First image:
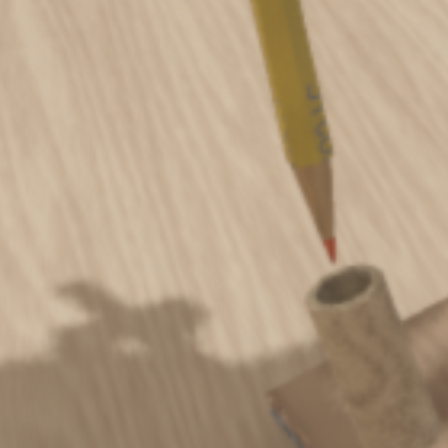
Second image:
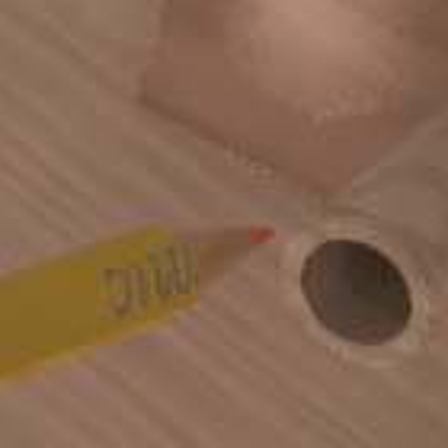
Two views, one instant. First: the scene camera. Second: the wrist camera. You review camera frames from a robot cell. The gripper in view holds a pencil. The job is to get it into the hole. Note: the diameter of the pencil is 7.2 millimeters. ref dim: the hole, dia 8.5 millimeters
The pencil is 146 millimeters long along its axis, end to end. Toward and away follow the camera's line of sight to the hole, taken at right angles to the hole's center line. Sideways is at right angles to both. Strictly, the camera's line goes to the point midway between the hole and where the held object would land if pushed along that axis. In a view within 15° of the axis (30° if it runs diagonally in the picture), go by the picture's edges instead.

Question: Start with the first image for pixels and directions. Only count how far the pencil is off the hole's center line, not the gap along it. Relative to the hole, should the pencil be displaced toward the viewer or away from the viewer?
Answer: Toward the viewer

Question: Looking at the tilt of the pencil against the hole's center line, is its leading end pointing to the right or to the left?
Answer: Left

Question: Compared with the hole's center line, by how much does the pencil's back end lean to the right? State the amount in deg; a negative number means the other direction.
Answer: +8.0

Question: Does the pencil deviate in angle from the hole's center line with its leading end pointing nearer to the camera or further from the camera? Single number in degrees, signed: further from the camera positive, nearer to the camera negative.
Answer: -8.4

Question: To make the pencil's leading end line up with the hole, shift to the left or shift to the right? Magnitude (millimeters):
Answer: Right, 0.1 mm
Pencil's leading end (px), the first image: [333, 262]
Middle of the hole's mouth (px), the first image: [343, 287]
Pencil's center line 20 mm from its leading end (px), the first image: [304, 134]
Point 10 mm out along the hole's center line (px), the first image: [321, 229]
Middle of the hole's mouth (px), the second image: [355, 292]
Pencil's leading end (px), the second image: [270, 231]
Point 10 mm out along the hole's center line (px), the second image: [296, 347]
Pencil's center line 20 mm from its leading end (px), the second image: [131, 282]
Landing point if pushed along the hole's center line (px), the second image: [271, 230]
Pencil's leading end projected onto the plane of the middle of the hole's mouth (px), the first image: [334, 264]

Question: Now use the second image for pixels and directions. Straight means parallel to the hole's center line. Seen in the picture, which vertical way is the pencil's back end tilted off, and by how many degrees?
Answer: Up, 9.7°

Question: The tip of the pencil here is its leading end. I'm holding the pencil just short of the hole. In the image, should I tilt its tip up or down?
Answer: Up
